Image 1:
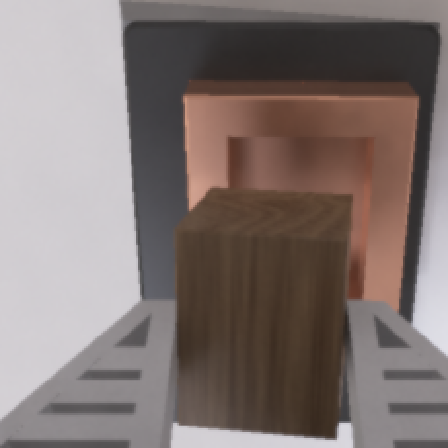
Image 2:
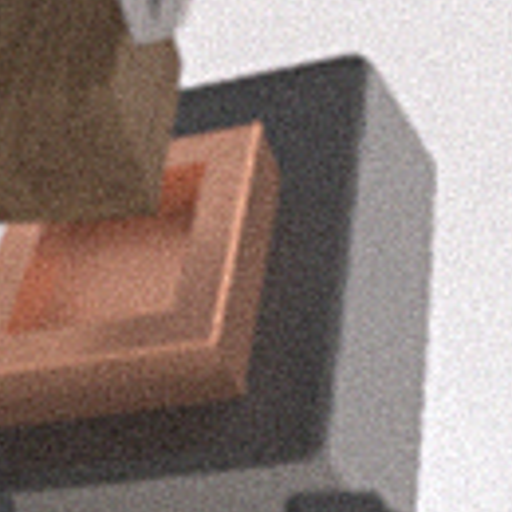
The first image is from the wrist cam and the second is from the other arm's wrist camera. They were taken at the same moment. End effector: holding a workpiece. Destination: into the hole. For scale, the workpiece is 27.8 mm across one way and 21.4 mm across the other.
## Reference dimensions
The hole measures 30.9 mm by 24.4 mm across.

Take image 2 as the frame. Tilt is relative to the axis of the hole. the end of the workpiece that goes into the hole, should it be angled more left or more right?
right
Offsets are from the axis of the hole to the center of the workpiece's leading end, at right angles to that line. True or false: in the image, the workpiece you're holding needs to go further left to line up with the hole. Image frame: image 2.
True
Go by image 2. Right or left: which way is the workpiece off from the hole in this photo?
It's off to the right.
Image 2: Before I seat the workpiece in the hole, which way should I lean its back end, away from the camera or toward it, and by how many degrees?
Away from the camera, by 11 degrees.
